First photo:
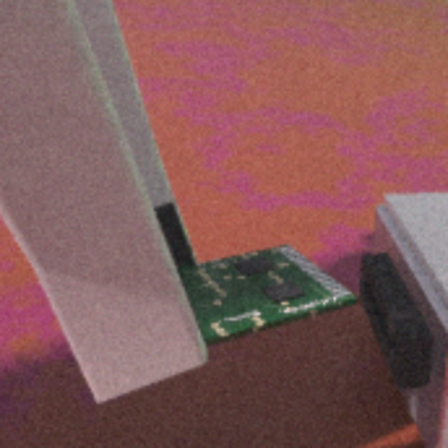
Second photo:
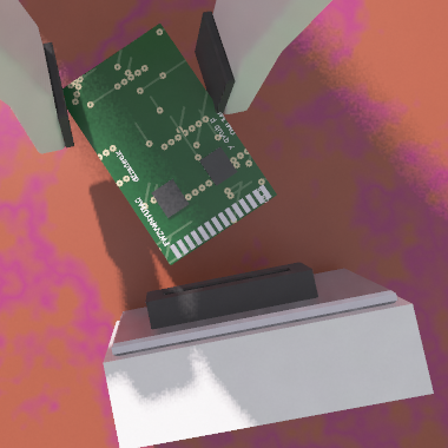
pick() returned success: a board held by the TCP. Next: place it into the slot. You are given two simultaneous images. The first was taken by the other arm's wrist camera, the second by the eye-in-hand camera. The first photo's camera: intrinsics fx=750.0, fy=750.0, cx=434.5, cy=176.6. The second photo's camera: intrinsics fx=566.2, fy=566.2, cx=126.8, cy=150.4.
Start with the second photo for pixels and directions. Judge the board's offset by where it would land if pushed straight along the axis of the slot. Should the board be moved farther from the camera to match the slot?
Yes
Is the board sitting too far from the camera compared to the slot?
No
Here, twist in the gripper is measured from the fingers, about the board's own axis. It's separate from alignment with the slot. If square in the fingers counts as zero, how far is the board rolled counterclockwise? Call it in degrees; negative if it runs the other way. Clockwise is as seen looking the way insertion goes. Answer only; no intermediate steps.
-7
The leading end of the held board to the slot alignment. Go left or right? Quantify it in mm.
Left, 2.2 mm
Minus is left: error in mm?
2.2 mm
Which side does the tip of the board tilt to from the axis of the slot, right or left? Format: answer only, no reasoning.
Right
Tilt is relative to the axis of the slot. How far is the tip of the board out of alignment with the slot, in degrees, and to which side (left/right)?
22 degrees, right
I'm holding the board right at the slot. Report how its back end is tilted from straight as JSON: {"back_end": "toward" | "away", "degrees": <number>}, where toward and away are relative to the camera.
{"back_end": "toward", "degrees": 3}
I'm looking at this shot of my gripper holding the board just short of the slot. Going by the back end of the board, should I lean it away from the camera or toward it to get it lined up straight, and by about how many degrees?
Away from the camera, 3°
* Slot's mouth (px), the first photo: [378, 316]
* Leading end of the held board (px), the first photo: [321, 272]
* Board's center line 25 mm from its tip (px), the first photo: [221, 296]
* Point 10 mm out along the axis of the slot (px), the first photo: [338, 319]
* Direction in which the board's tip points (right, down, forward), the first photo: [0.77, -0.13, 0.63]
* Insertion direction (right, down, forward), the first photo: [0.95, -0.02, 0.31]
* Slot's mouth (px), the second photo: [225, 281]
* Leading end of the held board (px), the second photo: [223, 230]
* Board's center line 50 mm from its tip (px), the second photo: [110, 61]
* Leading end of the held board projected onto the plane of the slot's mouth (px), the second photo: [236, 289]
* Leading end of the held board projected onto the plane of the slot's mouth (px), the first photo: [381, 268]
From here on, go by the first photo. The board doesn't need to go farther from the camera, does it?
Yes, it does.
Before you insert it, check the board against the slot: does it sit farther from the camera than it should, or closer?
Closer
